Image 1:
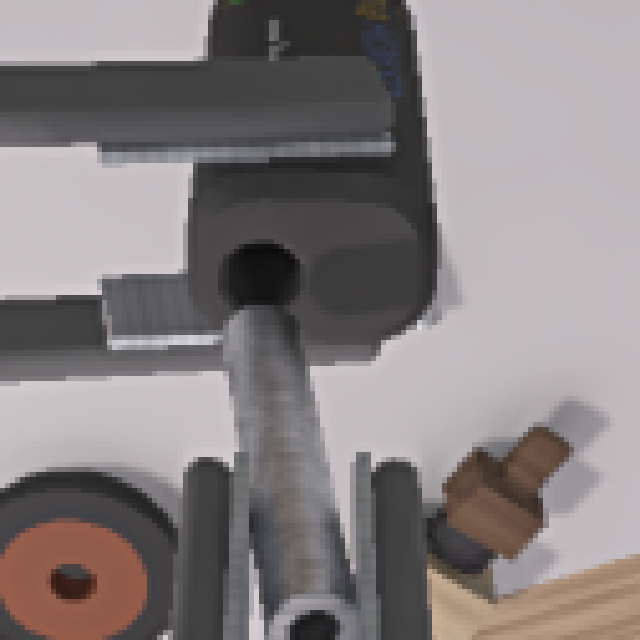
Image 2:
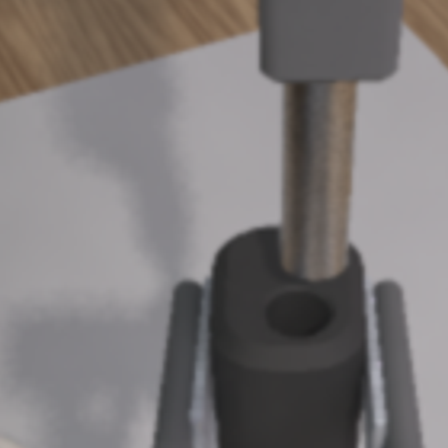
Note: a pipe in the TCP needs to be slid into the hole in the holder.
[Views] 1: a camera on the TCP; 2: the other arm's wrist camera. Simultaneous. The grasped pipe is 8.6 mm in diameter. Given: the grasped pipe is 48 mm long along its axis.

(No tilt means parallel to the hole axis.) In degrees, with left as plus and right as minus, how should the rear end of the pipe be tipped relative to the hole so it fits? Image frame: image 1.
+7°

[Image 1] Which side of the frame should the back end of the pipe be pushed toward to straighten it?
Left

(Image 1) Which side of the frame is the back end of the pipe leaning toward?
Right

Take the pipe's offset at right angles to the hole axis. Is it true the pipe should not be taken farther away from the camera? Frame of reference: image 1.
Yes

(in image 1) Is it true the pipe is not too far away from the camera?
No

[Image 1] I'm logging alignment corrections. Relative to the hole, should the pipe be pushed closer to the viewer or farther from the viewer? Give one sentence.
It should be pushed closer to the viewer.
